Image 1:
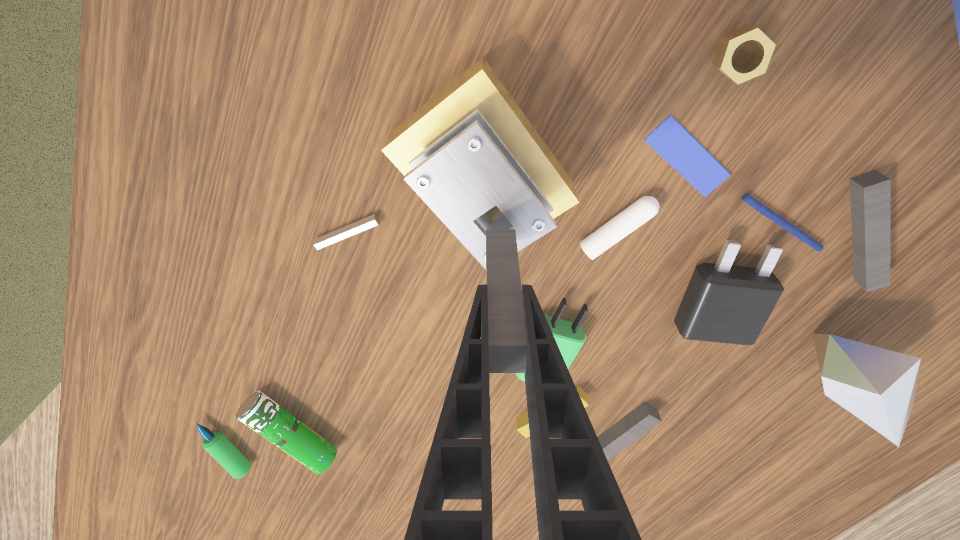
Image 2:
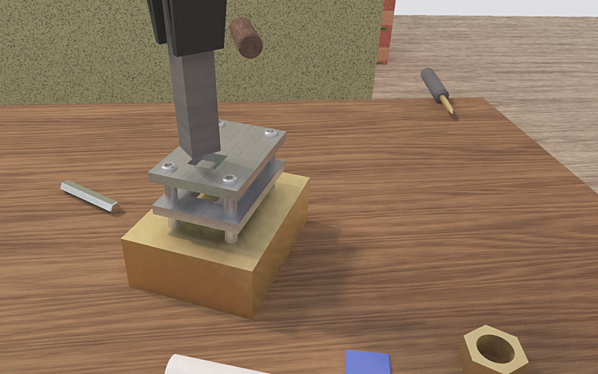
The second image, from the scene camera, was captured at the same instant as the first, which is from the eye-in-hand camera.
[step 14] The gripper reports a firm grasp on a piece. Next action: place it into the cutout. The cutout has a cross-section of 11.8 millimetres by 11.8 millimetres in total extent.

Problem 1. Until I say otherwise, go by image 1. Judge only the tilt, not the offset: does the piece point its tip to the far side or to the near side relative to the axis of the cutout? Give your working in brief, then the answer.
If it were straight, the piece would be seen about 30° from end-on
It's seen about 32° from end-on
Its tail end leans 32 - 30 = 2° to the far side, so its tip points to the near side
Final answer: Near side
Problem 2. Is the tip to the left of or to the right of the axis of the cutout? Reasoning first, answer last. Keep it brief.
Tip at [500, 241], cutout at [493, 223]
Gap along the axis ≈ 7.3 mm
Pushed straight in, it lands at [500, 232]
Its miss has a component of 6.7 px right
Scale that way ≈ 2.43 px/mm
Offset = 6.7 / 2.43 = 2.8 mm
Final answer: Right
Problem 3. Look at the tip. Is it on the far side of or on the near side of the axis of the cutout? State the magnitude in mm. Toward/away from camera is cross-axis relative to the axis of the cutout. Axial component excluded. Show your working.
Image 1: tip at [500, 241], cutout at [493, 223]
Image 2: tip at [200, 148], cutout at [207, 159]
Let g be the gap along the axis, d the offset away from image 1's camera, and s the offset to the right in image 1
s ≈ 2.8 mm
In image 1 it looks 7.2 mm out along the axis: 0.47 g + 0.88 d - 0.01 s = 7.2
In image 2 it looks 4.3 mm out along the axis: 0.88 g - 0.21 d - 0.42 s = 4.3
Solving: g = 7.3 mm, d = 4.3 mm
Final answer: Far side, 4.3 mm
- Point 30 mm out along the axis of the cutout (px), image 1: [493, 263]
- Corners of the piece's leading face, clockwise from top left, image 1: [486, 229], [515, 229], [514, 253], [485, 253]
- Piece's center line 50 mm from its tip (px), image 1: [505, 324]
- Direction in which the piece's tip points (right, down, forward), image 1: [0.00, -0.58, 0.81]
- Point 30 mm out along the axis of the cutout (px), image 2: [203, 86]
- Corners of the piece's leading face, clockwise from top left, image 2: [179, 146], [207, 138], [220, 150], [192, 159]
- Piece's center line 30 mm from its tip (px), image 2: [192, 72]
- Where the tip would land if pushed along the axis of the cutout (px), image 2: [201, 165]
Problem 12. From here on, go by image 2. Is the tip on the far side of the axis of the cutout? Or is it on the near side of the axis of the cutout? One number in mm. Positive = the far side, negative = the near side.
-4.4
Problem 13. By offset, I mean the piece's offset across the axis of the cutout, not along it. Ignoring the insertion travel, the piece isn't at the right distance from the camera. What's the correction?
Move it farther from the camera.
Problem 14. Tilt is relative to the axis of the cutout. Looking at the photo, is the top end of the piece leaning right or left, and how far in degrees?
Left, 2°
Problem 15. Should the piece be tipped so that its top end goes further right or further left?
right
